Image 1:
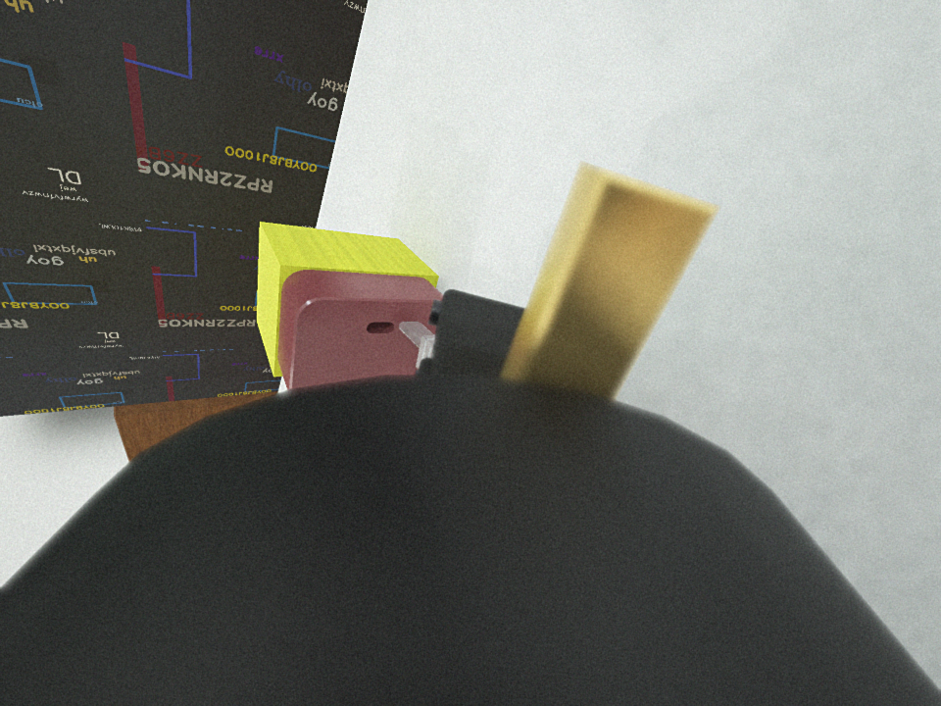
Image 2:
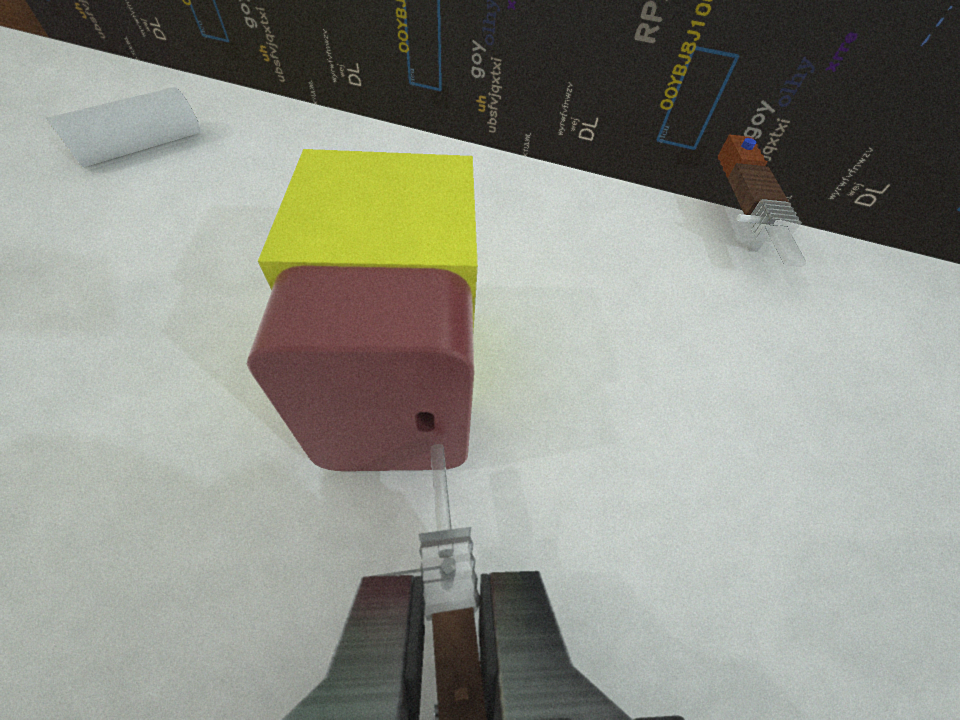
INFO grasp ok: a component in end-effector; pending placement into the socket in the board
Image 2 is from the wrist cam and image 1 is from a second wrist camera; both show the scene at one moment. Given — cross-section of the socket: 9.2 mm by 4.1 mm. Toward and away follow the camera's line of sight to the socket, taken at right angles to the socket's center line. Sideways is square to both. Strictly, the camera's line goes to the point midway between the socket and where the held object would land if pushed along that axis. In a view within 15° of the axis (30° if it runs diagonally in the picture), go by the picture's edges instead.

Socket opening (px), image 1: (380, 327)
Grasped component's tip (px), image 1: (410, 325)
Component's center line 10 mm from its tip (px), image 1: (423, 338)
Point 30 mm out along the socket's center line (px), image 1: (419, 382)
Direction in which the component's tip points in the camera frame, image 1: [-0.53, -0.45, 0.72]
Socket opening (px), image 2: (425, 422)
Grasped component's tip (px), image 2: (437, 451)
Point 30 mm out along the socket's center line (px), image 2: (418, 575)
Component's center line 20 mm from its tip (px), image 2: (445, 543)
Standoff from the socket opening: 3.0 mm
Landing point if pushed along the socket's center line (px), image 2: (437, 439)
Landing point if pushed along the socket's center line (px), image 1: (406, 321)

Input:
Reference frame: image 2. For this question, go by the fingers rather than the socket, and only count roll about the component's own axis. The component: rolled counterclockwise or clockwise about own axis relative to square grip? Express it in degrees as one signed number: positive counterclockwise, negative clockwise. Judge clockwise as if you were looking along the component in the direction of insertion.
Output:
-1.1

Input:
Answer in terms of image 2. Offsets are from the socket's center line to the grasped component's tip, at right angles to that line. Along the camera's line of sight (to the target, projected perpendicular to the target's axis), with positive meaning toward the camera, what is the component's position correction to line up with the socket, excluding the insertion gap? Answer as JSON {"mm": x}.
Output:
{"mm": 8.3}

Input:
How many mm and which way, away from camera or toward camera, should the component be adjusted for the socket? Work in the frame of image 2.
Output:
8.3 mm toward the camera.

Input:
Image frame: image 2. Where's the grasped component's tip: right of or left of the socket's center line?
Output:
Right

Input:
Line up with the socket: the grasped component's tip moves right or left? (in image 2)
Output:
Left

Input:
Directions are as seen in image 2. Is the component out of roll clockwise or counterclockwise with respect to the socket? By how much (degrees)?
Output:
1.1° clockwise

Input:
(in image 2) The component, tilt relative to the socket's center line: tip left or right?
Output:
Left

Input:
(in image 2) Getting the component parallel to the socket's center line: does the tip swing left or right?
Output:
Right

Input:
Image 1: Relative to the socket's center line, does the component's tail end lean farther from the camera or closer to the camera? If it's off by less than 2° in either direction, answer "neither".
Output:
Closer

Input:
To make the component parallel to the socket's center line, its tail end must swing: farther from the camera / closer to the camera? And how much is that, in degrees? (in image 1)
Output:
4.4° farther
